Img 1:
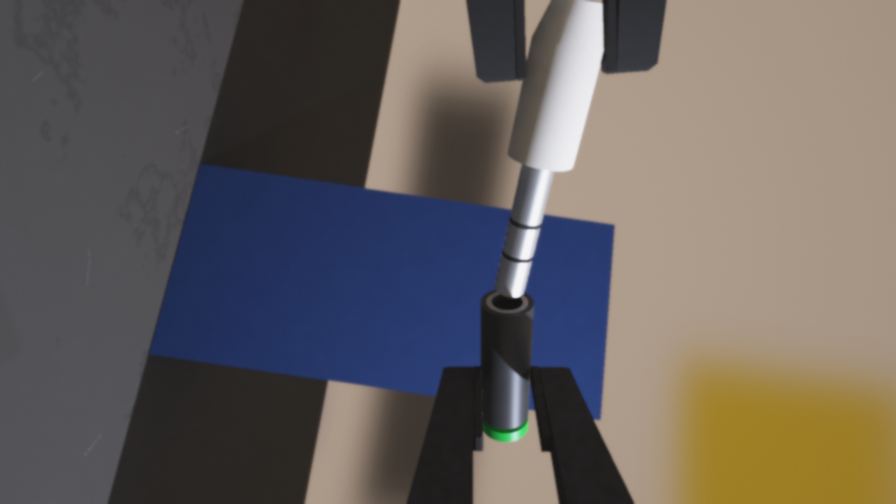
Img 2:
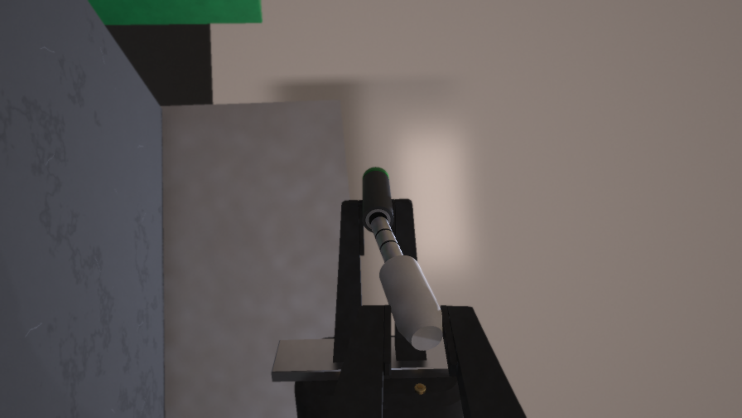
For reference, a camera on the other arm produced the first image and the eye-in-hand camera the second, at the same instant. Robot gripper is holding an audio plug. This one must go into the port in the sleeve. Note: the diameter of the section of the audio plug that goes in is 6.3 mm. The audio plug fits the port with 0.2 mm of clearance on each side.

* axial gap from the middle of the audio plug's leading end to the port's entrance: 2 mm
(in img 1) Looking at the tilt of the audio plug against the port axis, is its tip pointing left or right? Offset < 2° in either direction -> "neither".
left
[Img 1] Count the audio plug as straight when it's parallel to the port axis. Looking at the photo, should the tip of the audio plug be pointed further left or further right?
It should be pointed further right.
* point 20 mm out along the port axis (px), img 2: (379, 250)
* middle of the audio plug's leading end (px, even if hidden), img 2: (378, 223)
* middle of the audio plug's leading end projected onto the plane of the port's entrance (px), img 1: (508, 301)
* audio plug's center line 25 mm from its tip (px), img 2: (395, 263)
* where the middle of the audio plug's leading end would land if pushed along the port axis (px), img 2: (378, 220)
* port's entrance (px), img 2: (378, 220)
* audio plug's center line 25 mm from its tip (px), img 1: (534, 183)
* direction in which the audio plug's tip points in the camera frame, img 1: [-0.15, 0.88, 0.46]
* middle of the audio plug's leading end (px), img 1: (508, 292)
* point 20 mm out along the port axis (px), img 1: (509, 216)
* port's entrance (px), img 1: (507, 301)
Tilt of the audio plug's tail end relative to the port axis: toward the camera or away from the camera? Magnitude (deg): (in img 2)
1° away
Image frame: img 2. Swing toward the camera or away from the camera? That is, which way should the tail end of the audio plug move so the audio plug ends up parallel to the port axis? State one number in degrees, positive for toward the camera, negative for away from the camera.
1
